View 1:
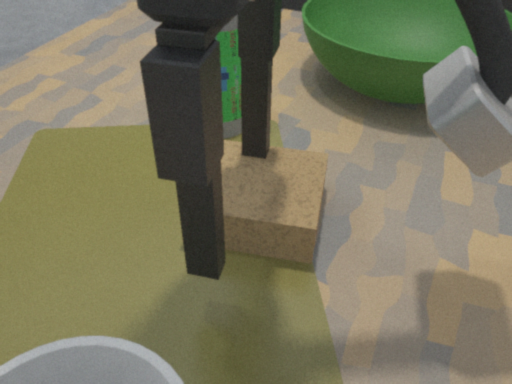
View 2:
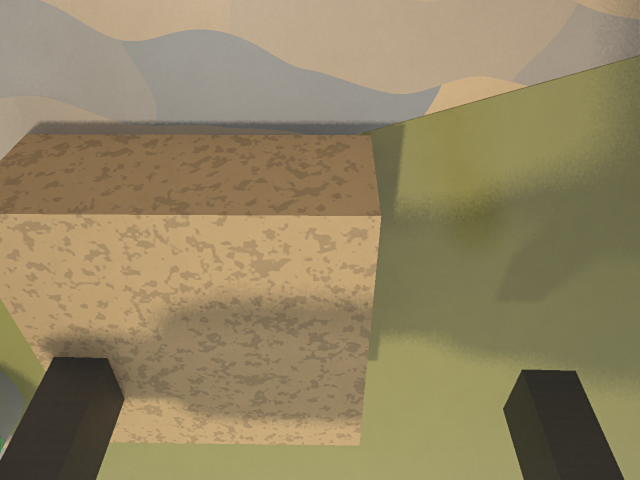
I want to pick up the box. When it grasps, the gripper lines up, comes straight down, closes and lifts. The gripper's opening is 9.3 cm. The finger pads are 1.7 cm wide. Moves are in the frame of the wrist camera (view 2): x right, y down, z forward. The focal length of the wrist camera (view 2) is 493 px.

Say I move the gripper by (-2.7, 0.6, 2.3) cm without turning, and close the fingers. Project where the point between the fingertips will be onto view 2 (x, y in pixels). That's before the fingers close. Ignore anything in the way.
(218, 381)

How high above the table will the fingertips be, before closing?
1.6 cm

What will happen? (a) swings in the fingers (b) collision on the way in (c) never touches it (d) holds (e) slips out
d

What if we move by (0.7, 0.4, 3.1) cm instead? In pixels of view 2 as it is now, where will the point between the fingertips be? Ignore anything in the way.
(340, 368)

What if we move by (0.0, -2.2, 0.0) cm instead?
(314, 292)

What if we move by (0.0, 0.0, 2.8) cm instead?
(315, 356)

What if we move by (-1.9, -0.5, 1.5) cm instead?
(242, 348)

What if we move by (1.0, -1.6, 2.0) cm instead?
(352, 306)
